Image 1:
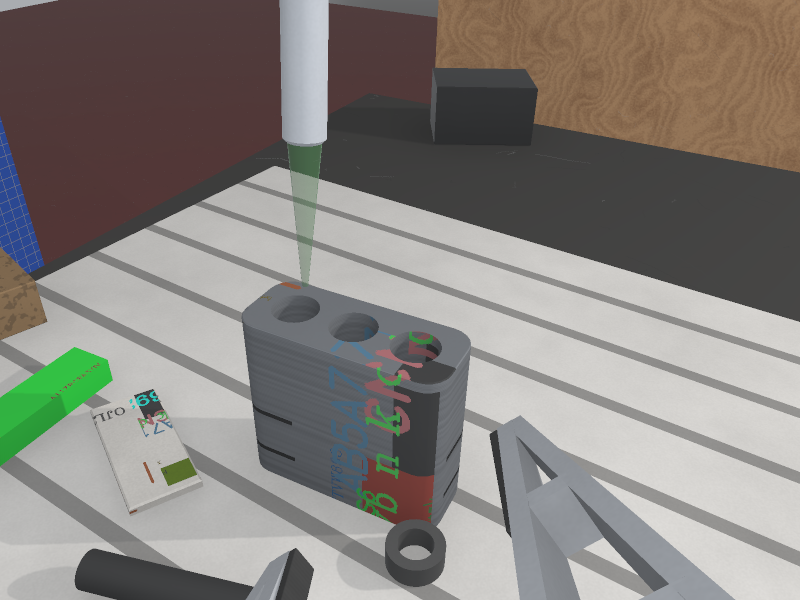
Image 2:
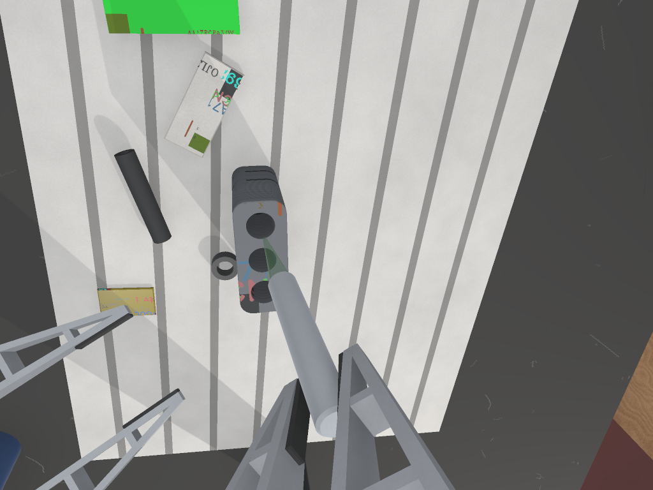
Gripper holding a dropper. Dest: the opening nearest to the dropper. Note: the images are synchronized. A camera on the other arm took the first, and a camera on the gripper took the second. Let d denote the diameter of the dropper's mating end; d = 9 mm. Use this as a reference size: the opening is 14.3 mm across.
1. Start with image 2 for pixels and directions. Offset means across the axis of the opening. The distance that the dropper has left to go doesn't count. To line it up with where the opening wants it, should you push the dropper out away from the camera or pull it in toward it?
Pull in
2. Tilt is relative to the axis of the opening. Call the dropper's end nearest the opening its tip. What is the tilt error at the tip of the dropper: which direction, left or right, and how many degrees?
Left, 6°
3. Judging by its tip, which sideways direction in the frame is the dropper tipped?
Left
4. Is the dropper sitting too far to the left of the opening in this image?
No
